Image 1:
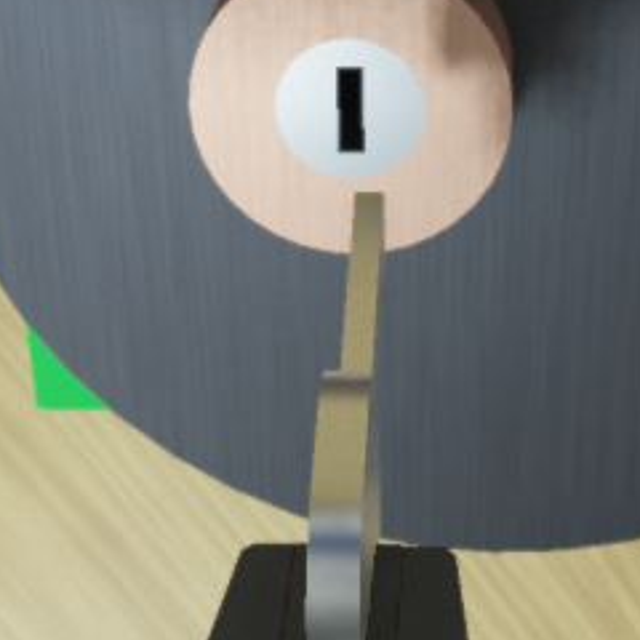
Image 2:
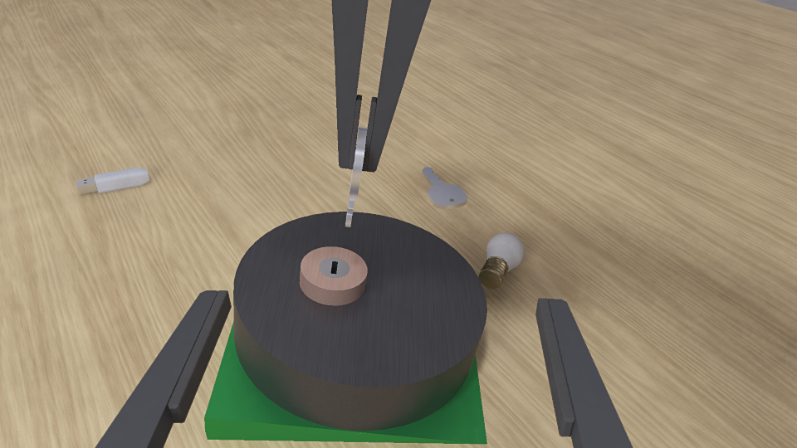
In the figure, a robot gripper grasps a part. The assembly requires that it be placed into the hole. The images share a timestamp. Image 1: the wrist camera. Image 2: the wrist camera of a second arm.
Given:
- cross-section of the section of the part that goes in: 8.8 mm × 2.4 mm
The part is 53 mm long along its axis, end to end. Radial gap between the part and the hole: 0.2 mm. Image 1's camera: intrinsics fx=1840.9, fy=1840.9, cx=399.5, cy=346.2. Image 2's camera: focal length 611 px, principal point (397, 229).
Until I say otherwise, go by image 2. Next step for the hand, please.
Swing the part's back end 13° further from the camera, pivoting on its tip. Move the part 3.7 mm to the left and 1.6 mm nearer to the camera. Then slide it straight in.
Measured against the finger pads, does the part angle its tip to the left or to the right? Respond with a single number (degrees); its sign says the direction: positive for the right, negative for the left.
-1
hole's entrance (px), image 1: (350, 110)
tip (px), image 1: (371, 209)
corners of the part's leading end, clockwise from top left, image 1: (357, 197), (385, 197), (386, 221), (358, 221)
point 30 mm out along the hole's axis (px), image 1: (324, 253)
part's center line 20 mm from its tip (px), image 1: (360, 373)
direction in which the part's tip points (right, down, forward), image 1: [0.03, -0.69, 0.72]
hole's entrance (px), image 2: (334, 267)
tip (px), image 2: (347, 224)
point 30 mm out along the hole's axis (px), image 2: (340, 216)
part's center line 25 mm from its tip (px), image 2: (353, 187)
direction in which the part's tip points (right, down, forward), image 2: [-0.16, 0.63, 0.76]
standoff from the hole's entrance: 24.9 mm
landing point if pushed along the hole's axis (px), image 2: (342, 266)
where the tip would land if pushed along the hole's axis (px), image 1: (388, 95)
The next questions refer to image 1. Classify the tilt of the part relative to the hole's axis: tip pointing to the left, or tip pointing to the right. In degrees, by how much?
3° left
